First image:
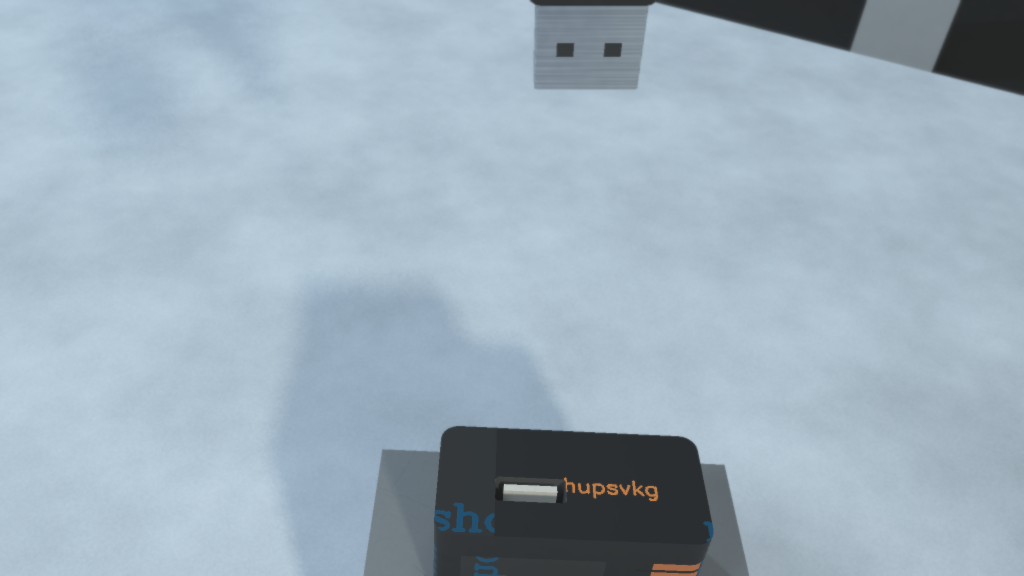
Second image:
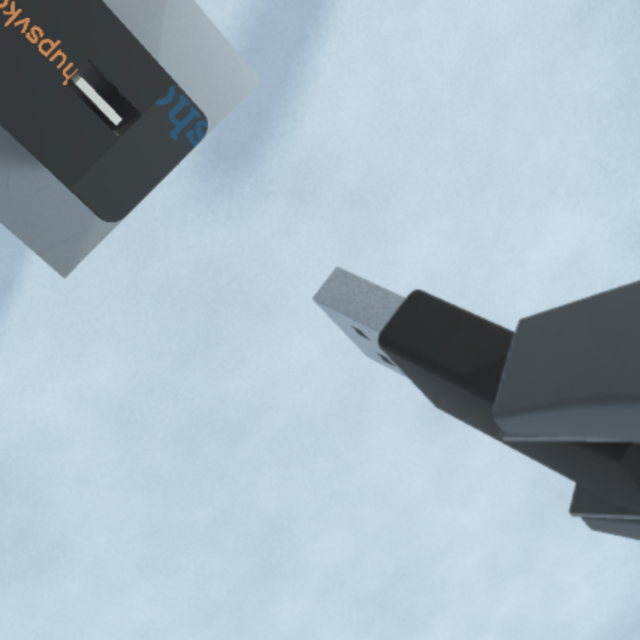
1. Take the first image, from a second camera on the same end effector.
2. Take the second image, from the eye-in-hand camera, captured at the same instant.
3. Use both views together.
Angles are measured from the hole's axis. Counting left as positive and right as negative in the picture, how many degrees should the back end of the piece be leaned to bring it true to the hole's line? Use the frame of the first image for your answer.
-2°
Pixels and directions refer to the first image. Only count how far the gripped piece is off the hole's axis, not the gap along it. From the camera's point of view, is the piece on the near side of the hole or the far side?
The near side.
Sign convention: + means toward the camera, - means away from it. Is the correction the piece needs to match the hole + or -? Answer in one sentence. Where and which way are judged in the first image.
The correction is -.
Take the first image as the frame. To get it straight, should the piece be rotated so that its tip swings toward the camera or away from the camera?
Toward the camera
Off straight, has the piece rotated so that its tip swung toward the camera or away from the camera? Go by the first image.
Away from the camera
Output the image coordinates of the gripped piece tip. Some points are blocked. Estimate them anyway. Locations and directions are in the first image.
(584, 78)
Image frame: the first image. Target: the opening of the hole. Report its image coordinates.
(530, 489)
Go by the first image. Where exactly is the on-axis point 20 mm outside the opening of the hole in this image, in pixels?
(540, 415)
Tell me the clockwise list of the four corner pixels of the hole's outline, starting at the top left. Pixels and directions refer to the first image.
(495, 476), (565, 479), (567, 503), (495, 500)
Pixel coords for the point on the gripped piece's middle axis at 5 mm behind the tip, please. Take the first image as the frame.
(587, 42)
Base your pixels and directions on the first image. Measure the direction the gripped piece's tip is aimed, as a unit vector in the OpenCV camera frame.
[0.00, 0.62, 0.78]
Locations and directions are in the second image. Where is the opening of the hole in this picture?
(104, 99)
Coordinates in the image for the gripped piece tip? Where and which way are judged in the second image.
(352, 312)
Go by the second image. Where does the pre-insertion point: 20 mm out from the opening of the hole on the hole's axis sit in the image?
(149, 140)
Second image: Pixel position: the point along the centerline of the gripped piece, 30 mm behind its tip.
(554, 412)
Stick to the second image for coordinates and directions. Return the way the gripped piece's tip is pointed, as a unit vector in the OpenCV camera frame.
[-0.61, -0.37, 0.70]
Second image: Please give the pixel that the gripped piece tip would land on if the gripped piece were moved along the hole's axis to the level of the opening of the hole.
(110, 93)
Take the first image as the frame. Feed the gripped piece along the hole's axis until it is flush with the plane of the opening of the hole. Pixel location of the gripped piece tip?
(531, 495)
